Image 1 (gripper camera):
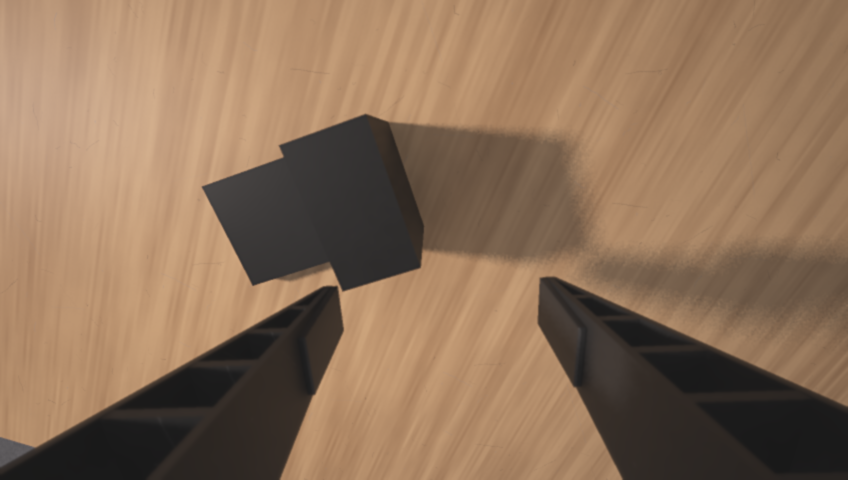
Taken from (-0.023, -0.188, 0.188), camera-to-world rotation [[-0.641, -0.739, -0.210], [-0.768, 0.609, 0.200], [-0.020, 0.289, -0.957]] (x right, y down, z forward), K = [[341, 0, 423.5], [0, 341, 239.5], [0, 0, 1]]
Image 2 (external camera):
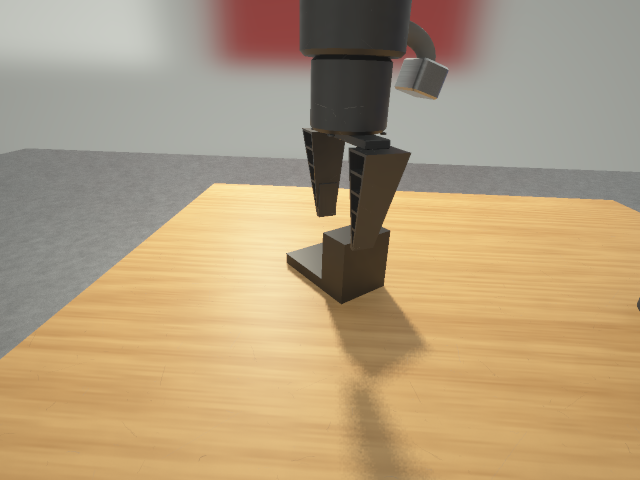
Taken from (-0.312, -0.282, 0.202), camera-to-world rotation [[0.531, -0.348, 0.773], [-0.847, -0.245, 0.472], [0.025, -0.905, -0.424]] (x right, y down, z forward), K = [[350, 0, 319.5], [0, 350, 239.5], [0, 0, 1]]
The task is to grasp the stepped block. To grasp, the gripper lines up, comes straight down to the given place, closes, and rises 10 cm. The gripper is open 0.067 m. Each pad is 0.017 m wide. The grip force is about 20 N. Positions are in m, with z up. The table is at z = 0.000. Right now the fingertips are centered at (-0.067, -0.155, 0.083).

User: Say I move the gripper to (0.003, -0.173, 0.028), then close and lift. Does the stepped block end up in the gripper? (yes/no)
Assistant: no

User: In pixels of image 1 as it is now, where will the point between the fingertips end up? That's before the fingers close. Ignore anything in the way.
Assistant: (369, 111)
